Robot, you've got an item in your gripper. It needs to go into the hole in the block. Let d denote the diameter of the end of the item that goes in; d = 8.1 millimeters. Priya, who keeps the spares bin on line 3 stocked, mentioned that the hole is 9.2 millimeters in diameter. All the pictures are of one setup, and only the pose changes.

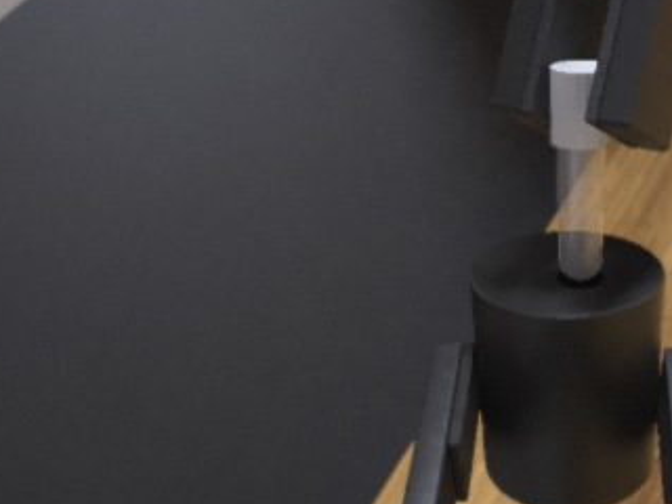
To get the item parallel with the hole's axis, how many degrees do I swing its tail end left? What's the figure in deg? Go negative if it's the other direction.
0

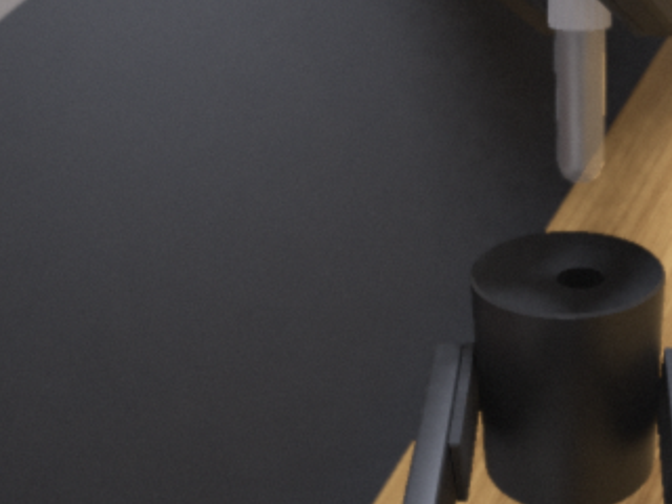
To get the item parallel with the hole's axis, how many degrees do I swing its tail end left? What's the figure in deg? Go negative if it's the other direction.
0

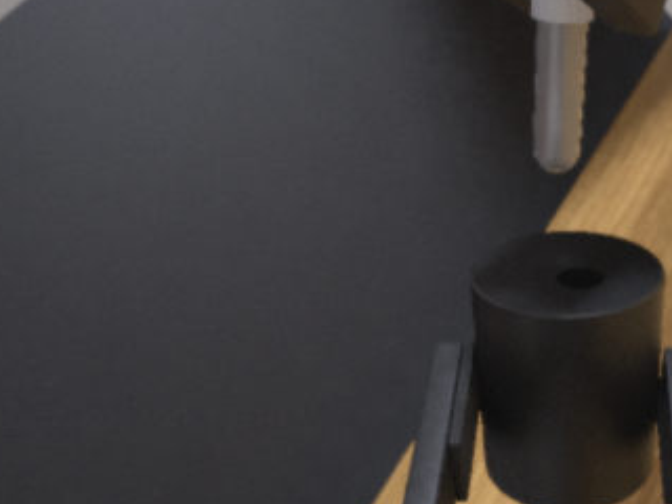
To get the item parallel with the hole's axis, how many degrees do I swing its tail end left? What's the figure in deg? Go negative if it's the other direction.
+3

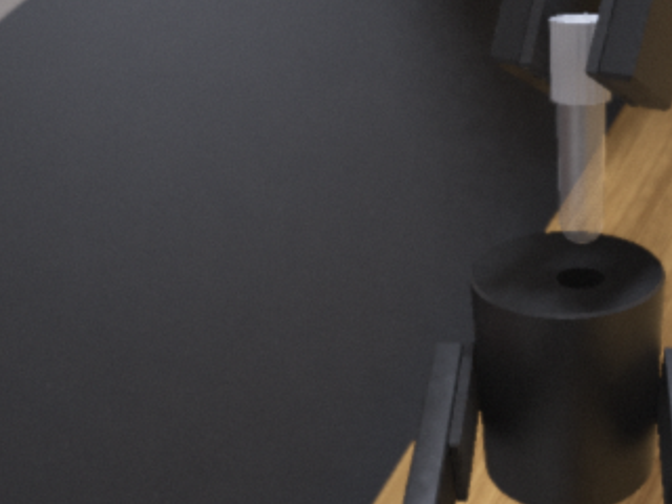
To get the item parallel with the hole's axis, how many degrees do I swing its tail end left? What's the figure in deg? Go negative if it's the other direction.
0

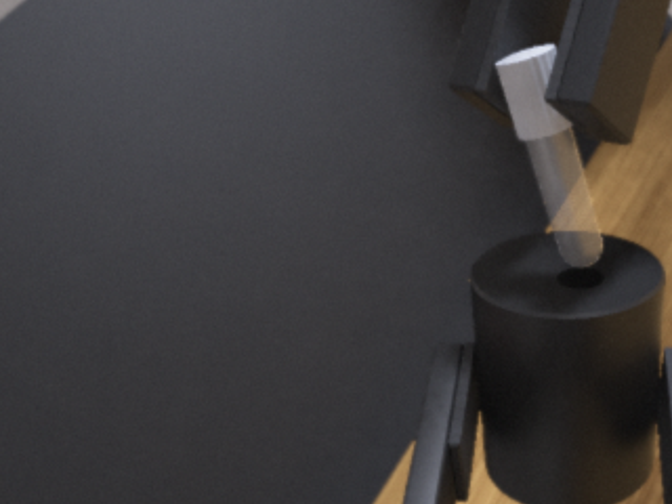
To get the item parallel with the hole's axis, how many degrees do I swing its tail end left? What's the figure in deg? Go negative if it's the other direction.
-15

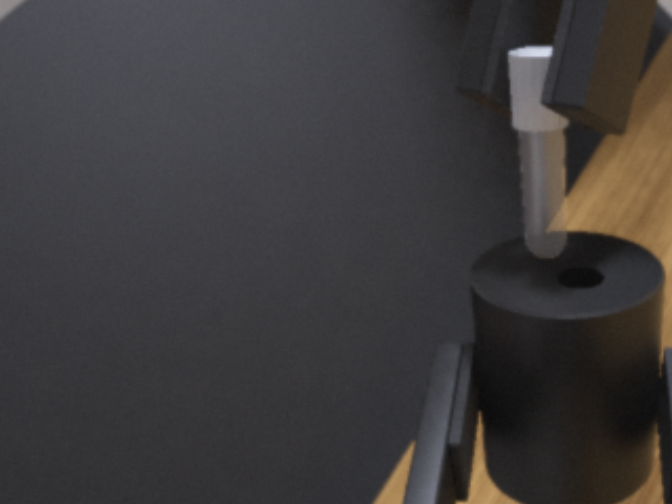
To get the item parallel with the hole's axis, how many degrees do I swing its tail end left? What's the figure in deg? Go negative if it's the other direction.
-1

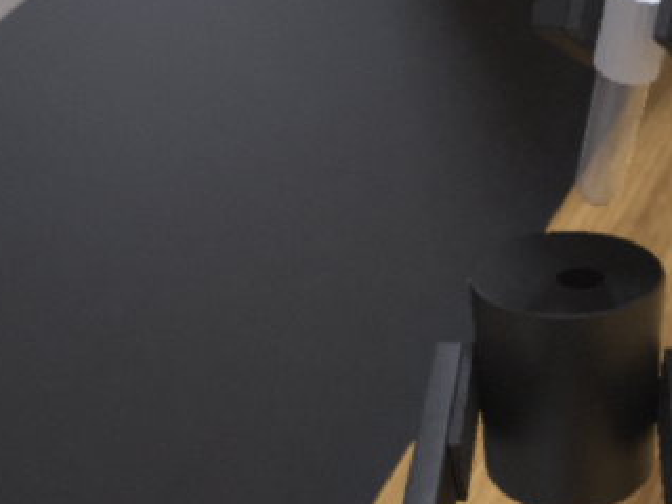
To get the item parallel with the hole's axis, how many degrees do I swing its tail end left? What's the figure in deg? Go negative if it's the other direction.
+10

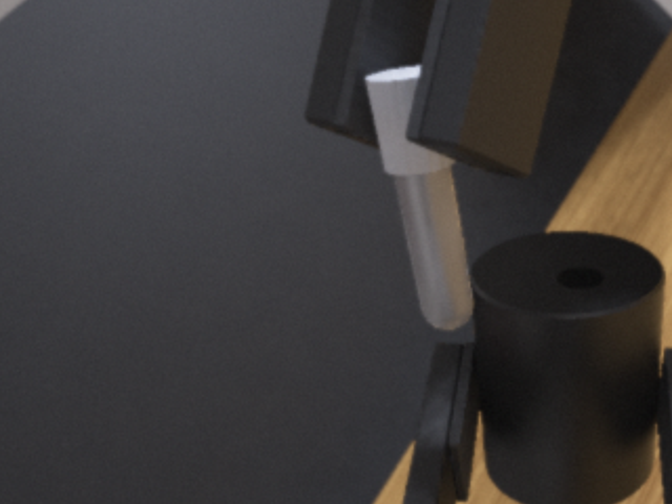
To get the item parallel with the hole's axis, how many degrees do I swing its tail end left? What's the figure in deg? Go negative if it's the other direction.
-5
